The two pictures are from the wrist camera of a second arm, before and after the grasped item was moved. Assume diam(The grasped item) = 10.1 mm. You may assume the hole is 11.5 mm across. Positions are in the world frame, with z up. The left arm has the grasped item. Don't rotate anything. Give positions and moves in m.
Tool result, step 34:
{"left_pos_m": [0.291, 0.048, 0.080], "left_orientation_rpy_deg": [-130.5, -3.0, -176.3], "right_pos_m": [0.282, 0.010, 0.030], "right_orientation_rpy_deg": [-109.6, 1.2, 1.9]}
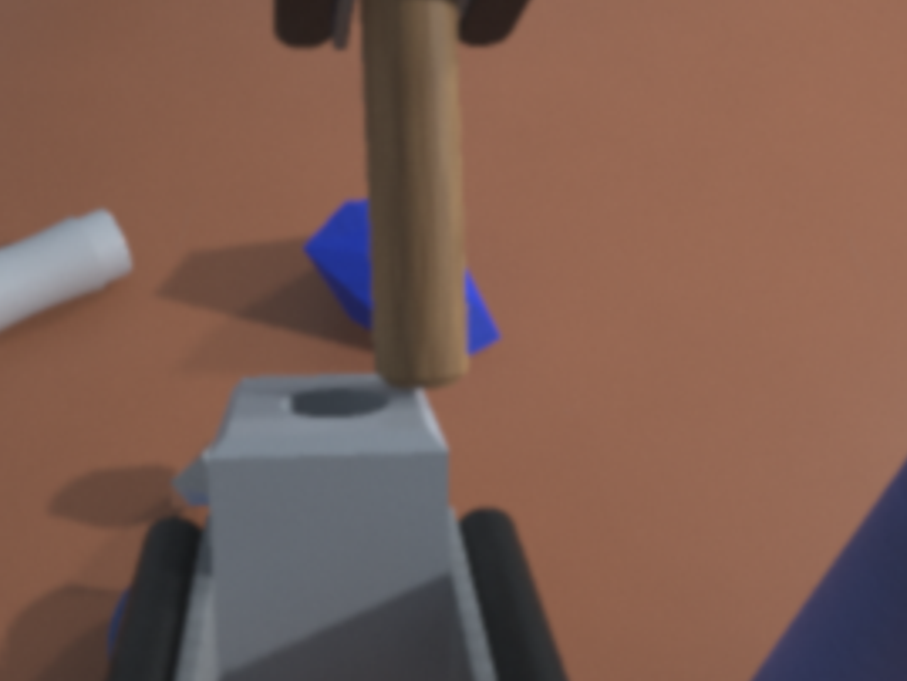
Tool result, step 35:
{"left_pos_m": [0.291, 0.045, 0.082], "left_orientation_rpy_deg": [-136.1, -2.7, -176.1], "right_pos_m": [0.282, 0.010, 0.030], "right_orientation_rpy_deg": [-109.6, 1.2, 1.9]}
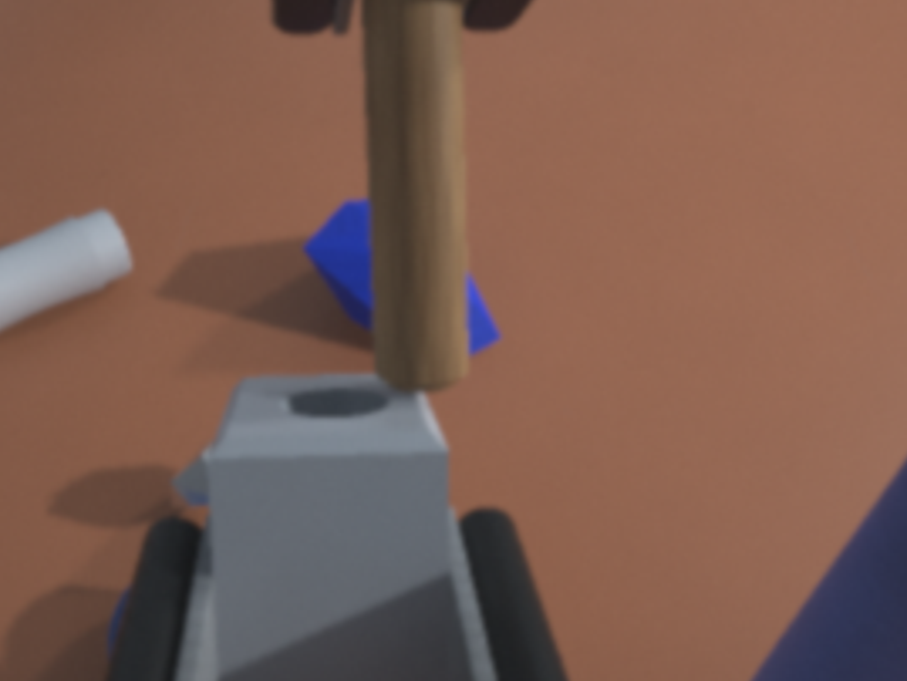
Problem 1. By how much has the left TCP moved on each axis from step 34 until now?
[0.000, -0.003, 0.002]

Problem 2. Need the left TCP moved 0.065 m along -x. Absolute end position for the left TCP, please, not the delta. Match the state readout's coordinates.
[0.226, 0.045, 0.082]

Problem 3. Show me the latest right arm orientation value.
[-109.6, 1.2, 1.9]
